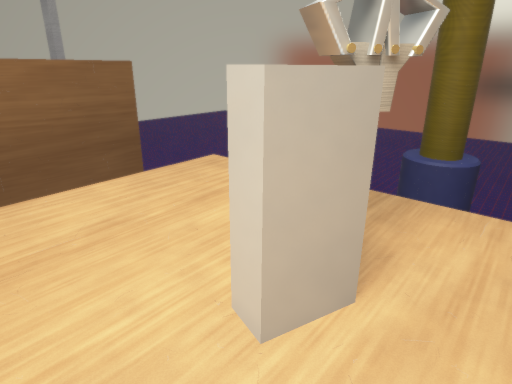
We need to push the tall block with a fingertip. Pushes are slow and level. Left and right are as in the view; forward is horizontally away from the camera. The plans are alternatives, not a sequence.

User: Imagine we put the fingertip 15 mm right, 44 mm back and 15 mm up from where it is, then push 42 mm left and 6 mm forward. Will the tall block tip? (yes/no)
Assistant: yes

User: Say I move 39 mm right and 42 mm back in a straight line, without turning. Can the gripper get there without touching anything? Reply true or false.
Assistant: true
